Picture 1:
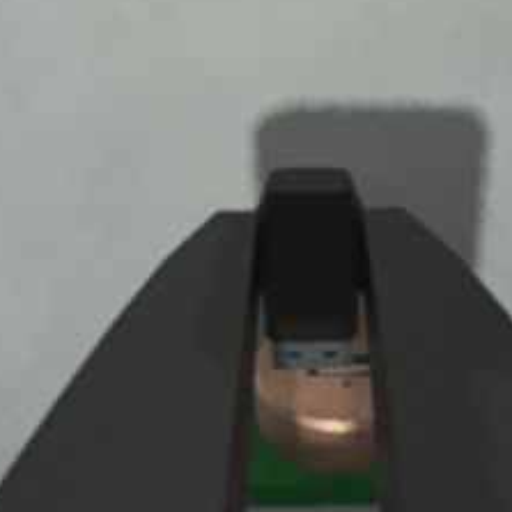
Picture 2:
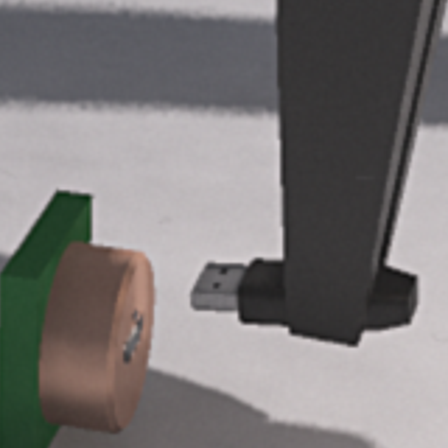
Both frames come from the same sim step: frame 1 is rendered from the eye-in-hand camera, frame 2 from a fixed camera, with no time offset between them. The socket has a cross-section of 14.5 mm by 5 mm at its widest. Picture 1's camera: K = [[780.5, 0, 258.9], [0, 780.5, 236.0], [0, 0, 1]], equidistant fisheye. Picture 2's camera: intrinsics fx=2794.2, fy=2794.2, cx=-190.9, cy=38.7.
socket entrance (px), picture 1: (345,365)
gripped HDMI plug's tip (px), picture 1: (311,360)
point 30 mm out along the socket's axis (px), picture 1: (348,239)
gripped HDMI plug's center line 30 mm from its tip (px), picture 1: (310,231)
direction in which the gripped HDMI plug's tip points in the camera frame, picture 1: [0.05, 0.76, 0.65]
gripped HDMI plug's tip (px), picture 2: (198,288)
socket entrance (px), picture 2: (133,340)
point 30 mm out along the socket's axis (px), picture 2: (293,364)
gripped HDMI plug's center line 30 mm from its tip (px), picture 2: (359,297)
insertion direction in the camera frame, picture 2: [-0.94, -0.12, 0.32]
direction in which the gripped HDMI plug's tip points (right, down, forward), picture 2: [-0.93, -0.02, 0.35]
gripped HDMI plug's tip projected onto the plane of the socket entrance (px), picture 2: (143,280)
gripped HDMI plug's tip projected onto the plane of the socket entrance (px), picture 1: (312,400)

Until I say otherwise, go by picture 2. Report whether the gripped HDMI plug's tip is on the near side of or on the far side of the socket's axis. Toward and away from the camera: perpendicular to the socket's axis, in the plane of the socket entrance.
far side

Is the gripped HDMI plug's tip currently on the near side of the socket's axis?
no

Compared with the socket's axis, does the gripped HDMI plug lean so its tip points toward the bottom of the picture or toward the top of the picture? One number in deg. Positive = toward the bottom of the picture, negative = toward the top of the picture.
5

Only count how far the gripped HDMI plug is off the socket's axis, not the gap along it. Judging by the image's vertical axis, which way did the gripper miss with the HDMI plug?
Up

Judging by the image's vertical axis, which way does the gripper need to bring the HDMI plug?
Down

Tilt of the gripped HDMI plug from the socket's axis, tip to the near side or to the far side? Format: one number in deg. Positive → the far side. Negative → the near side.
3

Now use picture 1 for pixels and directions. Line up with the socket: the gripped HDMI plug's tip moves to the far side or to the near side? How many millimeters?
far side, 9.6 mm

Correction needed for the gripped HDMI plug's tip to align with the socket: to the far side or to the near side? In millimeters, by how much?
far side, 9.6 mm

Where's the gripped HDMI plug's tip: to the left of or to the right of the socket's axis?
left

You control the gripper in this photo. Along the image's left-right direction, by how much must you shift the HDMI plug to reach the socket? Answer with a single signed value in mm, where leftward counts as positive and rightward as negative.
-6.4 mm
